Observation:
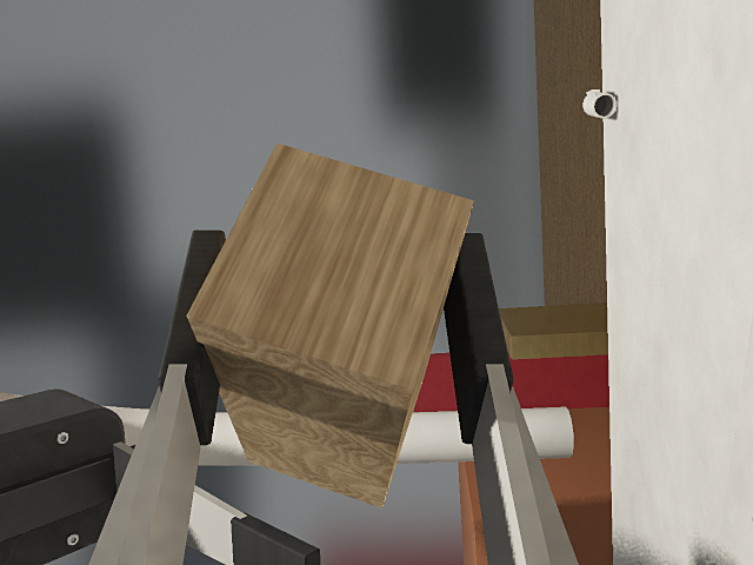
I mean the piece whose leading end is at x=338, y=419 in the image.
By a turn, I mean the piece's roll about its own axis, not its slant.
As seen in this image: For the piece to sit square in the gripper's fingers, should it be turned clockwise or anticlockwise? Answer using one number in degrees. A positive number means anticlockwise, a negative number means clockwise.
+19
